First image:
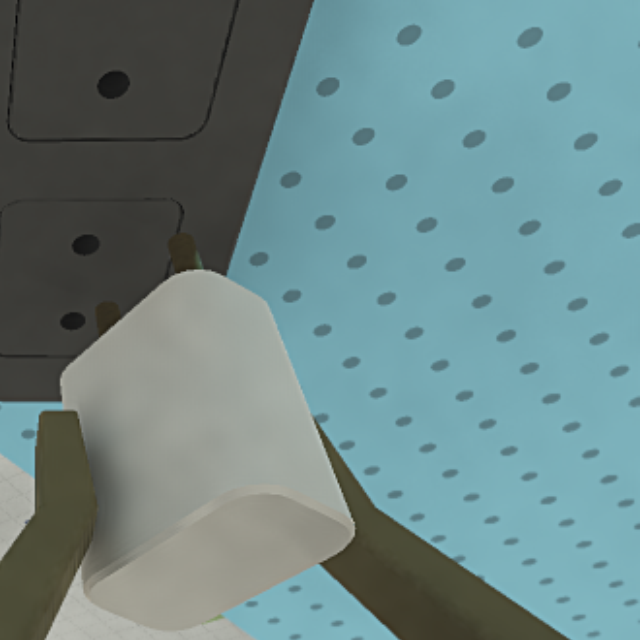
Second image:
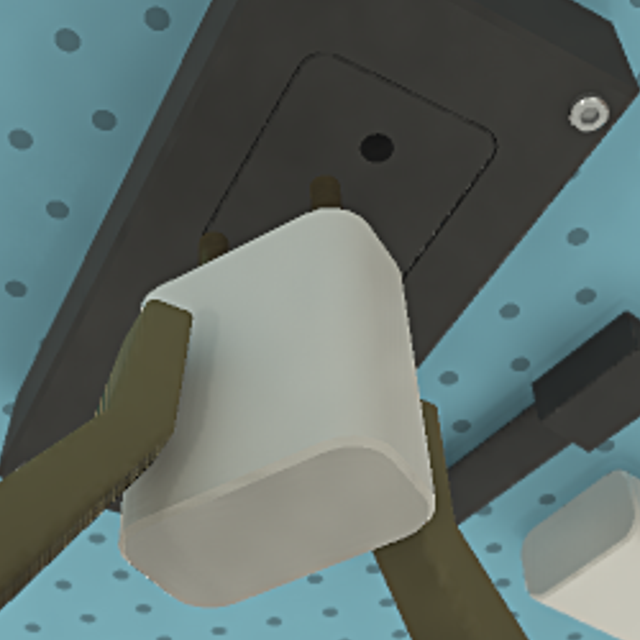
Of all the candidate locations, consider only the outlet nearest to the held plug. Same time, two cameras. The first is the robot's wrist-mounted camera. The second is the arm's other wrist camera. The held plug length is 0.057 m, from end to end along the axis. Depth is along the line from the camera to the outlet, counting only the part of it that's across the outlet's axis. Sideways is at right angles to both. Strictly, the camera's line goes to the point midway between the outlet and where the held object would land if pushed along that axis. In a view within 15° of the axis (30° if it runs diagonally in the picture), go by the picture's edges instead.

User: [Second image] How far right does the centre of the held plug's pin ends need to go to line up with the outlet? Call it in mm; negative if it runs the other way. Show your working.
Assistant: Tip at (268, 213), outlet at (345, 196)
Gap along the axis ≈ 3.9 mm
Pushed straight in, it lands at (269, 198)
Its miss has a component of 76.0 px left
Scale that way ≈ 6.76 px/mm
Offset = 76.0 / 6.76 = 11.2 mm
Answer: 11.2
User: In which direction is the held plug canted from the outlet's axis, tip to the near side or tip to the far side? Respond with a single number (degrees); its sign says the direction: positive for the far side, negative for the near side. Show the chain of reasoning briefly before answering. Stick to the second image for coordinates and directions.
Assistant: If it were straight, the held plug would be seen about 36° from end-on
It's seen about 37° from end-on
Its back end leans 37 - 36 = 1° to the far side, so its tip points to the near side
Answer: -1
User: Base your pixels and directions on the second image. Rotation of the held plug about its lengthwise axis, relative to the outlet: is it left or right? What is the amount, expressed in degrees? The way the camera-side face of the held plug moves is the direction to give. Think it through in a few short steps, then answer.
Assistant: Across its tip, its midline runs from (202, 247) to (337, 179)
Matched to the outlet, that would run from (234, 268) to (305, 153)
So it's rolled about 32° right
Answer: Right, 32°
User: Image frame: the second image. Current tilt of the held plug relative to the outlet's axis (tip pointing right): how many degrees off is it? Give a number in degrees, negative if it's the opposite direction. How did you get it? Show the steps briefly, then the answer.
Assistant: Tip at (268, 213)
50 mm back along its center line: (275, 482)
If it were straight, that would be at (255, 475)
The difference has a component of 19.5 px right
At about 8.84 px/mm, that's 19.5 / 8.84 = 2.2 mm
Its back end leans asin(2.2 / 50) = 3° that way, so its tip points left
Answer: -3
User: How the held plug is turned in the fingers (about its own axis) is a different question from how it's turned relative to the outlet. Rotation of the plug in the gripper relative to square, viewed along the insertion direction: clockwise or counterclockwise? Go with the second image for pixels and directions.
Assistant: Clockwise
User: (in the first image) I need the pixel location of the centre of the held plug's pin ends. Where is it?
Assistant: (142, 275)
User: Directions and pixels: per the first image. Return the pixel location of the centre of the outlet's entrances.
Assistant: (79, 284)
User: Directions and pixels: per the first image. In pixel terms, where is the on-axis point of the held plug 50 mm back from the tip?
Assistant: (199, 520)
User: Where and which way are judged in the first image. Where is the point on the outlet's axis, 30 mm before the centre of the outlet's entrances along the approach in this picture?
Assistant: (107, 409)
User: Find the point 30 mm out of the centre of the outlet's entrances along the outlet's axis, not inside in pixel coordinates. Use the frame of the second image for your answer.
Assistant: (350, 331)
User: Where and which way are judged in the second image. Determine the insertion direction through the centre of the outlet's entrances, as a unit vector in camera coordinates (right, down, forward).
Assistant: [-0.04, -0.68, 0.73]
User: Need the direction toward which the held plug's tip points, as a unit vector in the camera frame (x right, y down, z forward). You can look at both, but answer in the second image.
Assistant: [-0.08, -0.70, 0.71]
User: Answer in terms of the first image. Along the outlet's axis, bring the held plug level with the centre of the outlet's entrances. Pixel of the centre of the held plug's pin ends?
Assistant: (137, 261)
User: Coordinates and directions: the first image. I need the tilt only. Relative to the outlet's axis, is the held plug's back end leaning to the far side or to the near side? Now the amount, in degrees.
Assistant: Near side, 1°
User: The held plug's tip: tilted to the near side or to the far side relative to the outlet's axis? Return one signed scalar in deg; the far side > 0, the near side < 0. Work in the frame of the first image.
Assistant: 1
